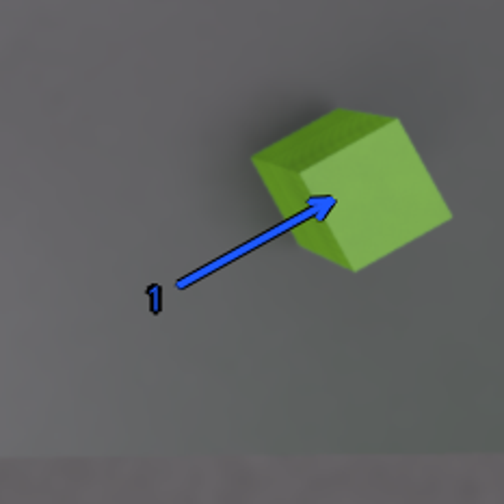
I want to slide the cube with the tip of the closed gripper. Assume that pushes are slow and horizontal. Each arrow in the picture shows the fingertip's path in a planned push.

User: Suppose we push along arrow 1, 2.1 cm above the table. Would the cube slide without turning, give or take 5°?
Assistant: Yes.

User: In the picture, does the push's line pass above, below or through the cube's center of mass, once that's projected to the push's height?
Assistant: Through it

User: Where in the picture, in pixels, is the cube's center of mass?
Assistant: (345, 185)
